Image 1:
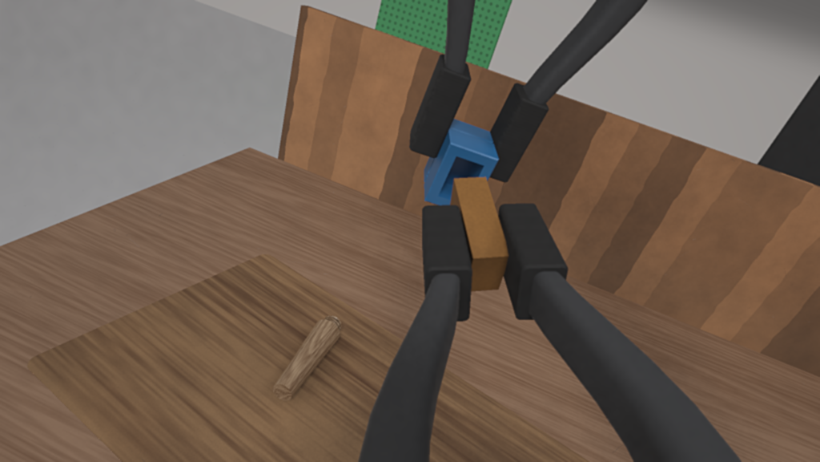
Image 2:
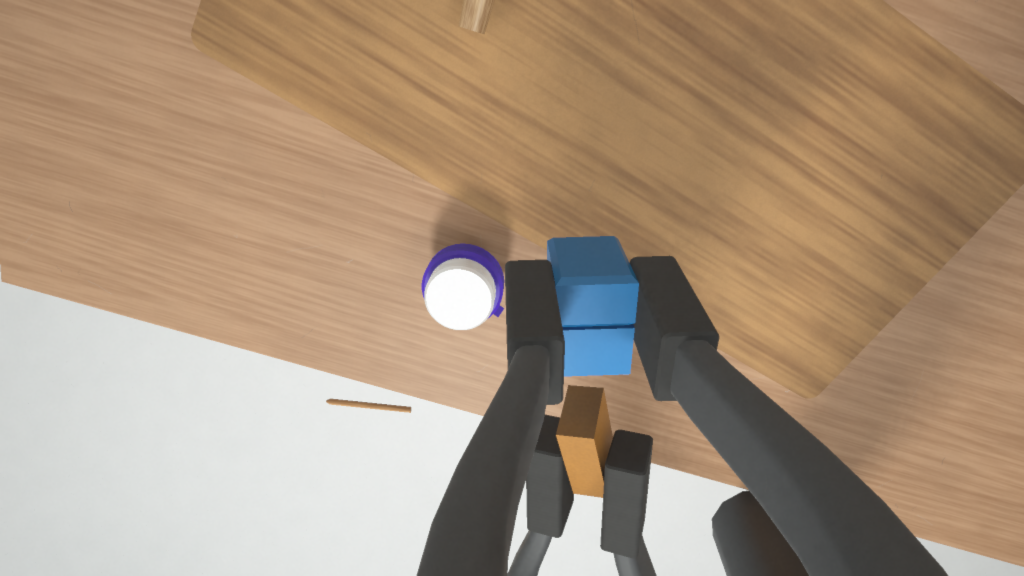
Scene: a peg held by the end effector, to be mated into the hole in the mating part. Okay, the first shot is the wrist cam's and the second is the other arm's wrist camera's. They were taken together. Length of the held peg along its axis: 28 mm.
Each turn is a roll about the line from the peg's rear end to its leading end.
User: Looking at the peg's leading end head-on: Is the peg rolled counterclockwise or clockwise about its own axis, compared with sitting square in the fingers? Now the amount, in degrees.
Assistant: counterclockwise, 3 deg
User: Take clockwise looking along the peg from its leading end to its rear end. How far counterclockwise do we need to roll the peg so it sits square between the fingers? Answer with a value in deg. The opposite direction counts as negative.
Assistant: -3
